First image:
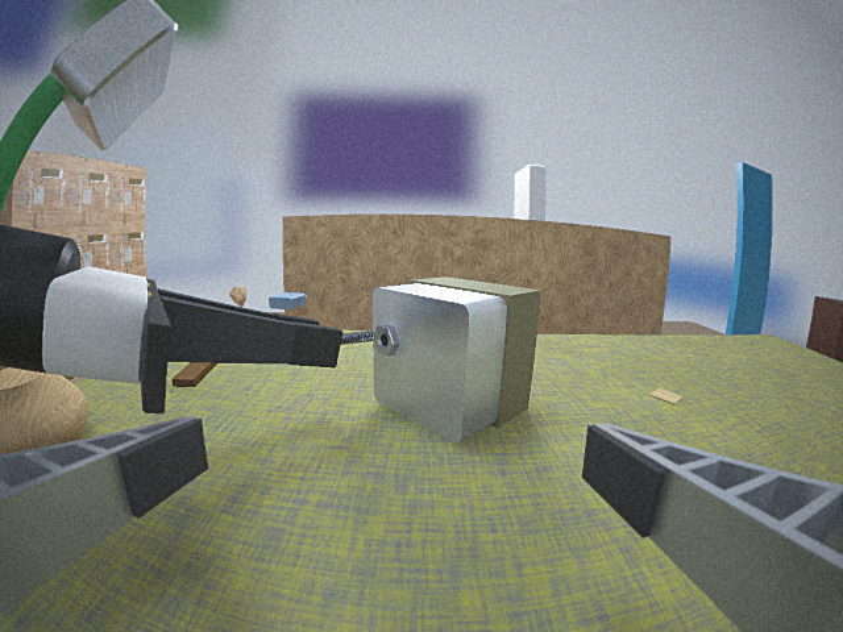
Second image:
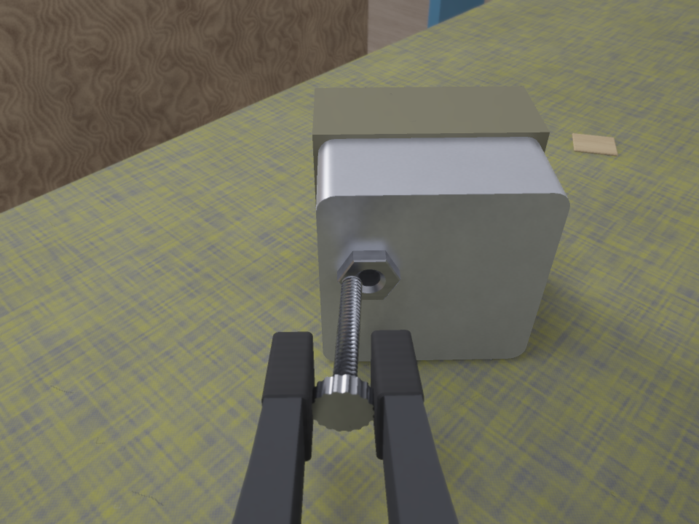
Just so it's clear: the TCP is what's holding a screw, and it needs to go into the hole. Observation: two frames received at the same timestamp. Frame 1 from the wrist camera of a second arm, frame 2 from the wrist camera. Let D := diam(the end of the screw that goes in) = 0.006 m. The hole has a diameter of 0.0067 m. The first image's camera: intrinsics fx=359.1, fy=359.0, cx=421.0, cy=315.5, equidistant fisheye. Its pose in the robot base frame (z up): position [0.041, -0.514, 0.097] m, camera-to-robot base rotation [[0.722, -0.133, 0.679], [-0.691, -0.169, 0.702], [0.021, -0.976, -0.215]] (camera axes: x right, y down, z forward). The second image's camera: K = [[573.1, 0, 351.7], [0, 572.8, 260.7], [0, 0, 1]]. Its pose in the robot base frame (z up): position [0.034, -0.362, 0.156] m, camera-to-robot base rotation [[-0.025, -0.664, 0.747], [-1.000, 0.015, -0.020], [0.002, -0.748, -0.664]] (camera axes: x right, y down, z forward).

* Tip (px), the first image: [372, 335]
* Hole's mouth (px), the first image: [382, 340]
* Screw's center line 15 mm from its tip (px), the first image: [347, 338]
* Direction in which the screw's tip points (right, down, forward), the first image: [0.77, -0.07, 0.64]
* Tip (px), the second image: [352, 283]
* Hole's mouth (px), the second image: [369, 281]
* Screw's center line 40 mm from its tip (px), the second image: [343, 399]
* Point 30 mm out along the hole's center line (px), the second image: [374, 365]
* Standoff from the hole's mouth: 2.8 mm
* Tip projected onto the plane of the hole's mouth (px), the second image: [351, 276]
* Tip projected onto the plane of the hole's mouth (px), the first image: [376, 334]
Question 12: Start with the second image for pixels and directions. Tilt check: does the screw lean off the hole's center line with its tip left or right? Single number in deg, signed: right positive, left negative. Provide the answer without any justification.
4.1
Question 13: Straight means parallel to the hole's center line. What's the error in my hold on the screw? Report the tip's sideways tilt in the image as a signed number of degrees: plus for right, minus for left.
4.1°
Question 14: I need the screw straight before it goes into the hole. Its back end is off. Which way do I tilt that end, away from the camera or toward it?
Away from the camera.
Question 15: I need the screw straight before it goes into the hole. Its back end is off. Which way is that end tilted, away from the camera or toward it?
Toward the camera.
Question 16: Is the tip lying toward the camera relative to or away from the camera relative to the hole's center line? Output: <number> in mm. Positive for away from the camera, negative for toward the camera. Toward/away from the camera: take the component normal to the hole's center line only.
-2.4
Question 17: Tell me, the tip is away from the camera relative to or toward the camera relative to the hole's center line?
Toward
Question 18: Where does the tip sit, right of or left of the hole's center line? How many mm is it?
Left, 4.8 mm
